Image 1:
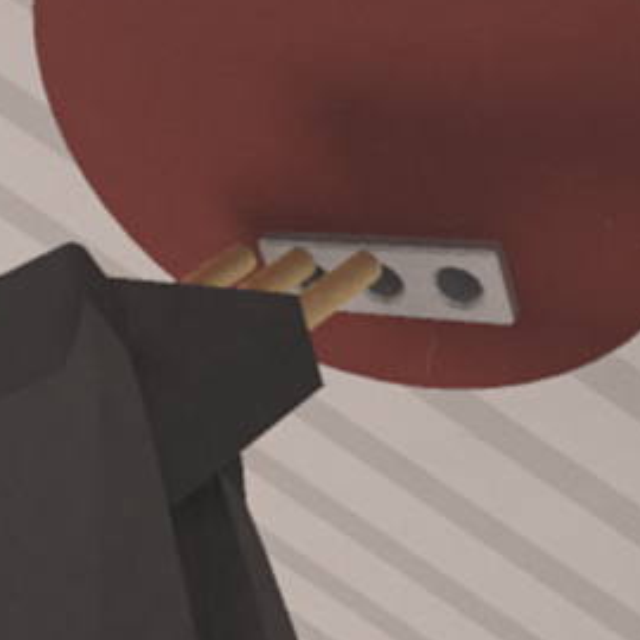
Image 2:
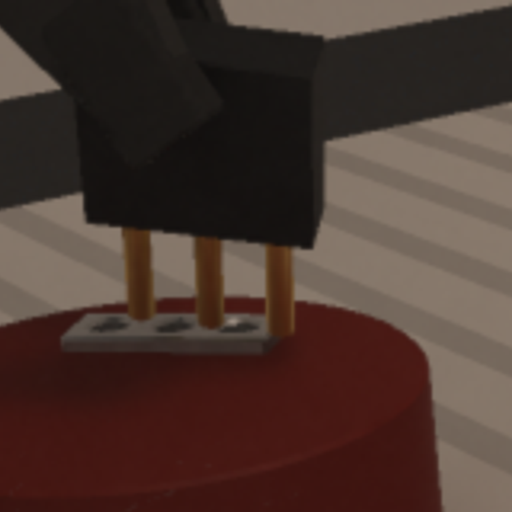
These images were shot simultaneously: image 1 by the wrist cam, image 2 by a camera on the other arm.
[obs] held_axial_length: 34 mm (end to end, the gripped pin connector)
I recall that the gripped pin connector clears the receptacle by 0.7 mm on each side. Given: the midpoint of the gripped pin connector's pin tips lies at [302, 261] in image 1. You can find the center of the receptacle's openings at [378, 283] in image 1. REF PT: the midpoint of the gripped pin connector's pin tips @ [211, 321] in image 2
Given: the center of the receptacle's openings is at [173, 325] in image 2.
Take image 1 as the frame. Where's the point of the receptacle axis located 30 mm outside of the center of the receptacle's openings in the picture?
[243, 518]

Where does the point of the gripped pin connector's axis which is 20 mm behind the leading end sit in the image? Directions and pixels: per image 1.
[163, 360]

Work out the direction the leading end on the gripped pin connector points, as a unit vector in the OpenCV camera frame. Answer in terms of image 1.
[0.70, -0.50, 0.50]

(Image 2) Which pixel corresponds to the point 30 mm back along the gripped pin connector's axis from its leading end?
[200, 76]

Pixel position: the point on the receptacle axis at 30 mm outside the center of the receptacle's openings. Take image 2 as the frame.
[133, 58]

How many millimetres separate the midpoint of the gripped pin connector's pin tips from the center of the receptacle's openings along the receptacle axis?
1.8 mm

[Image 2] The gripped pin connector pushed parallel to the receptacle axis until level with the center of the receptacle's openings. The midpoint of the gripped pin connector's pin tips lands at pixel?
[213, 336]

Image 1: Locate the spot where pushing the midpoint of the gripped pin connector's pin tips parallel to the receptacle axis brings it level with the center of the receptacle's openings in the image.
[310, 248]

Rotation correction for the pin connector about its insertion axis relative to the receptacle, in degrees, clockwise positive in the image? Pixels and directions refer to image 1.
+6.6

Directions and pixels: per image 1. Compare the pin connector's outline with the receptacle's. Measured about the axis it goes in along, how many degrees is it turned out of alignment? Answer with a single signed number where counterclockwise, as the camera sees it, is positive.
+6.6 degrees

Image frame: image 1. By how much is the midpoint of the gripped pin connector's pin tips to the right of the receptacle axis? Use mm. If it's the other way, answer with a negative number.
-7.5

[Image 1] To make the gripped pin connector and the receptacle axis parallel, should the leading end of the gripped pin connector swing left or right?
left

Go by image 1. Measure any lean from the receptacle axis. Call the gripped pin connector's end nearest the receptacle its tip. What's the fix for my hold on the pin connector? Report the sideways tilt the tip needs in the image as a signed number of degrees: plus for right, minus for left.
-17.0°

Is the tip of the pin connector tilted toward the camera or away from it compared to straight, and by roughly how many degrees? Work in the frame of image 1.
Away from the camera, 4.8°

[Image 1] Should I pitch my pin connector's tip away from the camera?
No.
